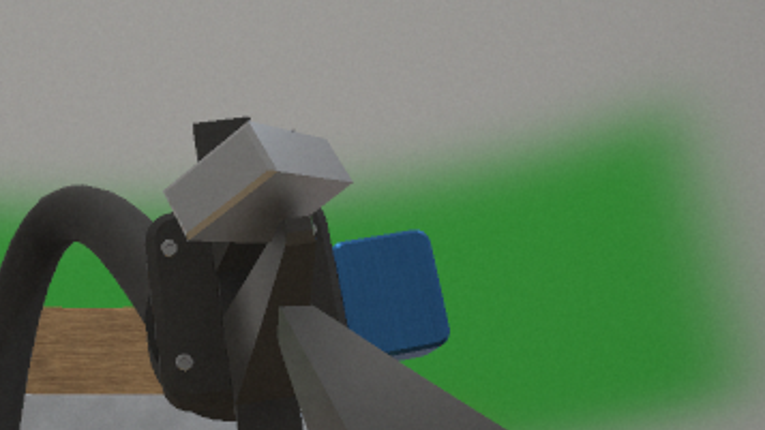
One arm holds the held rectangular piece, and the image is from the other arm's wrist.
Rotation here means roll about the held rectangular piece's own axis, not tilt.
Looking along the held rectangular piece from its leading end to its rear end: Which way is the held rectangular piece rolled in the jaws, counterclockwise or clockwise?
Counterclockwise

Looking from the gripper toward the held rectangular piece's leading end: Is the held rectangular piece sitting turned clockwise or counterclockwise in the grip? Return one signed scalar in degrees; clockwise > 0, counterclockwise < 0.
17
